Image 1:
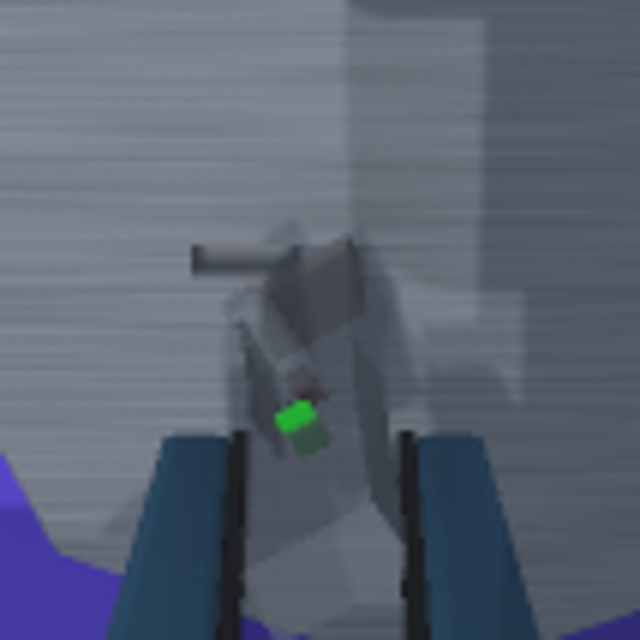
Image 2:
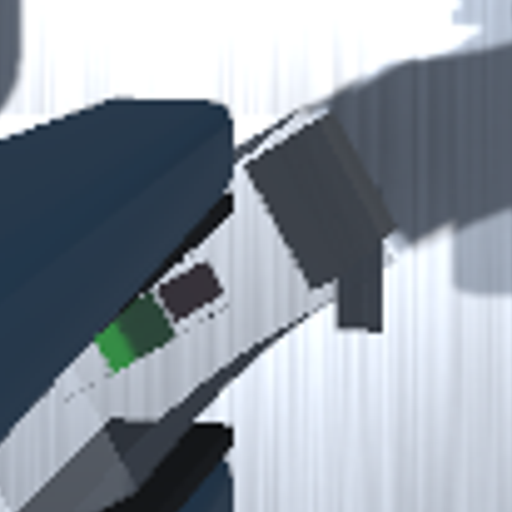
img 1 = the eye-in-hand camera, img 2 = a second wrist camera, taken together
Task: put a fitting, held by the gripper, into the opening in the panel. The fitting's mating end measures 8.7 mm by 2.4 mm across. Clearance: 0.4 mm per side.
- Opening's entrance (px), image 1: (246, 262)
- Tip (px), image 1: (311, 268)
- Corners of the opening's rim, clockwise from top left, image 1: (191, 245), (300, 245), (300, 278), (191, 278)
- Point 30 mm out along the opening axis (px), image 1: (232, 466)
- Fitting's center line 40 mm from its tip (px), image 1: (323, 531)
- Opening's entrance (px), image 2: (359, 258)
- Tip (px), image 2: (350, 177)
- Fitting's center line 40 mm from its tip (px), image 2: (75, 378)
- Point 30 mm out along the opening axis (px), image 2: (205, 431)
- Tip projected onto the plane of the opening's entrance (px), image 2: (356, 171)
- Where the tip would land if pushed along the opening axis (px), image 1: (311, 260)
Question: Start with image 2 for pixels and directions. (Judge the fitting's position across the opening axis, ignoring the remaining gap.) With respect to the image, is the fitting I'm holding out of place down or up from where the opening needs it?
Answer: up
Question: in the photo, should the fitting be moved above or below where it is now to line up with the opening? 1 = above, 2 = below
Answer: 2
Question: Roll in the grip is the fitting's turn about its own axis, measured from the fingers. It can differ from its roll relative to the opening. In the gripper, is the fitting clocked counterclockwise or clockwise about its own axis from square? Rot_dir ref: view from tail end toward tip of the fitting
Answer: Counterclockwise
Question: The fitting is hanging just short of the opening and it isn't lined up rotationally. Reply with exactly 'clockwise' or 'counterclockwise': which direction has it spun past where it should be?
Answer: counterclockwise
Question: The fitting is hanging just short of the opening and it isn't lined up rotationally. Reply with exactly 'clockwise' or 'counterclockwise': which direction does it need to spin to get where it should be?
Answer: clockwise
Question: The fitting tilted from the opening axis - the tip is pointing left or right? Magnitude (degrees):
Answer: Right, 3.6°
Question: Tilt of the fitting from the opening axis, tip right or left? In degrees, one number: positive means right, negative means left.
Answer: 3.6
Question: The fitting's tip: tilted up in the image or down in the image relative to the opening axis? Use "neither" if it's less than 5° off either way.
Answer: neither
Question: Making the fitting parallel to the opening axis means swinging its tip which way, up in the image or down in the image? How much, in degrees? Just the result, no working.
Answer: Up, 1.4°
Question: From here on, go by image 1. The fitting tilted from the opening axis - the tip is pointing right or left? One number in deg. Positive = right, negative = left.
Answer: -1.3
